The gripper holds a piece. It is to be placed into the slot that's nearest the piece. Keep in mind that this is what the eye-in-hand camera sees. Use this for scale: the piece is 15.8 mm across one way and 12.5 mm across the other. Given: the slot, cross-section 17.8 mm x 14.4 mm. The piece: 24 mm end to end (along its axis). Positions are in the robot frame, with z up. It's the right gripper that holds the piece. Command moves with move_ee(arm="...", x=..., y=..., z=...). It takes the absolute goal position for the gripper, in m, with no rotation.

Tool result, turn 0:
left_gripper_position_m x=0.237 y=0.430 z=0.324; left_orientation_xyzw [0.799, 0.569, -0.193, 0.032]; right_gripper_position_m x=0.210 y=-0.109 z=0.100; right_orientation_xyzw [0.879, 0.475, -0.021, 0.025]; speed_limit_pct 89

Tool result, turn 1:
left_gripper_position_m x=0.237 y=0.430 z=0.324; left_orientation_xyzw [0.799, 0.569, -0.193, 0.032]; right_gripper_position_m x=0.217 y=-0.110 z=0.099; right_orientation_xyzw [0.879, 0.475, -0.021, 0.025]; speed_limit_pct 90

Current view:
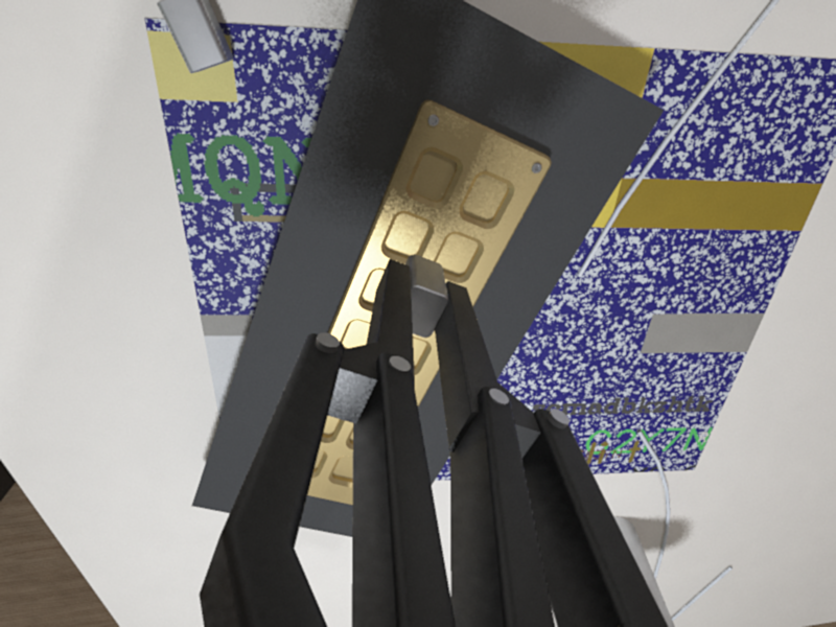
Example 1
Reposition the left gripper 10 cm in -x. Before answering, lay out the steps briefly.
Now at x=0.237 y=0.430 z=0.324
Move by x=-0.100 y=0.000 z=0.000
x: 0.237 - 0.100 = 0.137
y: 0.430 + 0.000 = 0.430
z: 0.324 + 0.000 = 0.324
=> move_ee(arm="left", x=0.137, y=0.430, z=0.324)
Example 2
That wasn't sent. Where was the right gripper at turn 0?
x=0.210 y=-0.109 z=0.100
